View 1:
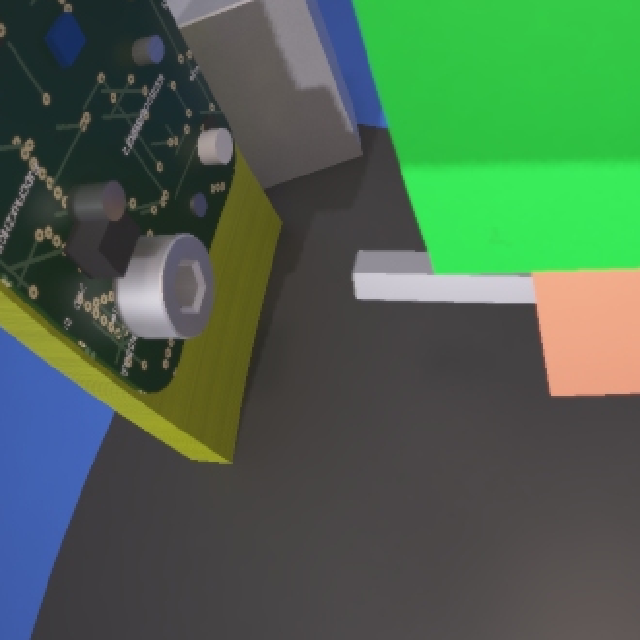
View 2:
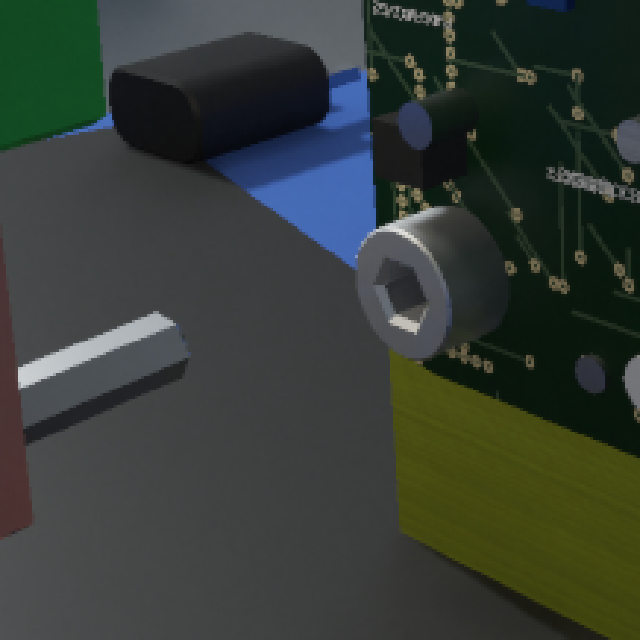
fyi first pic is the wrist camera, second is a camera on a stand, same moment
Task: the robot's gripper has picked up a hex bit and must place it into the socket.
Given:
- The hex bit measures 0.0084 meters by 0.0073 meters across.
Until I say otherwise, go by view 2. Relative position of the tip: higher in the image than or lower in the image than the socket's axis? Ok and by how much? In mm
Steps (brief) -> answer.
Tip at [172, 343], socket at [400, 295]
Gap along the axis ≈ 35.2 mm
Pushed straight in, it lands at [390, 258]
Its miss has a component of 37.6 px up in the image
Scale that way ≈ 7.54 px/mm
Offset = 37.6 / 7.54 = 5.0 mm
Final answer: 5.0 mm higher

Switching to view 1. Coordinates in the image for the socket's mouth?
[189, 286]

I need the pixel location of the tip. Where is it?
[358, 275]

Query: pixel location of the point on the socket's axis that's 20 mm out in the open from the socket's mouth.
[285, 284]

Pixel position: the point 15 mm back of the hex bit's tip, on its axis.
[452, 277]

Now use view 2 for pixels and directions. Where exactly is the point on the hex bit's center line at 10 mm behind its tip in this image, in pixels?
[101, 373]

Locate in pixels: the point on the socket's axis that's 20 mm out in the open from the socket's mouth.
[283, 343]

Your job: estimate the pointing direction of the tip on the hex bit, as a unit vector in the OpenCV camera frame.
[0.73, -0.31, 0.60]

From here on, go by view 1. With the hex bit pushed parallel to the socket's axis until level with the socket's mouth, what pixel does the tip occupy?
[174, 279]
